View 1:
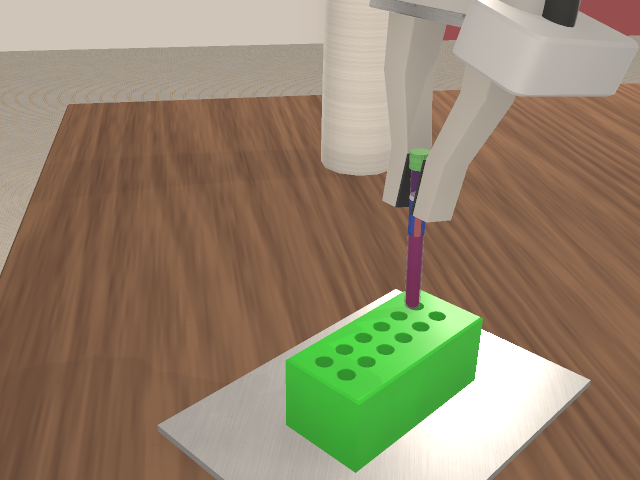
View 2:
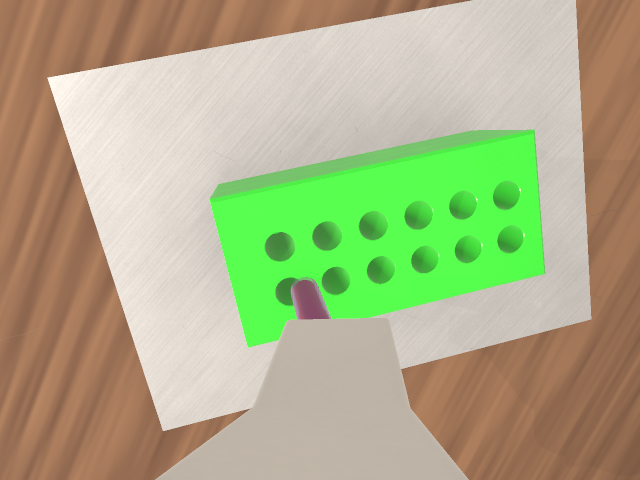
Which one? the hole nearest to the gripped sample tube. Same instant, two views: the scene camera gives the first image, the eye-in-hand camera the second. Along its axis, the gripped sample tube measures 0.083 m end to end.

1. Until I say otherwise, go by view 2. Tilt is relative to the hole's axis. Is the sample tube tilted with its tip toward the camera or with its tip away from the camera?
It's tilted 1.9° with its tip toward the camera.
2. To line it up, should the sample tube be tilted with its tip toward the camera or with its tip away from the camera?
Tilt it 1.9° with its tip away from the camera.
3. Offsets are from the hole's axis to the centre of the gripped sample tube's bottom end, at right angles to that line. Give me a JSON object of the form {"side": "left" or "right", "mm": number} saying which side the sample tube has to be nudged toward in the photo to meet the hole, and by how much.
{"side": "left", "mm": 4.0}
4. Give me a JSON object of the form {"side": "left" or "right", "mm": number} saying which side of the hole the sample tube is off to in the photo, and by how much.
{"side": "right", "mm": 4.0}
